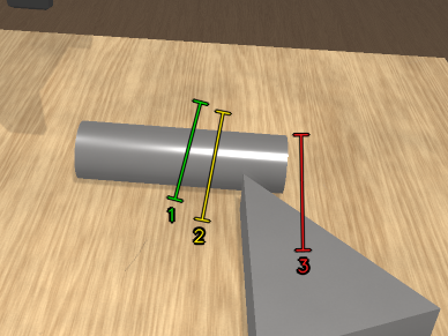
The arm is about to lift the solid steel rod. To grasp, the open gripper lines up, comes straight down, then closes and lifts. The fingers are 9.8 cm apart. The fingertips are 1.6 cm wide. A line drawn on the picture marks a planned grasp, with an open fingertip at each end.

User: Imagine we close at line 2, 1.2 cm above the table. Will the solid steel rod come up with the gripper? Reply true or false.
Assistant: true
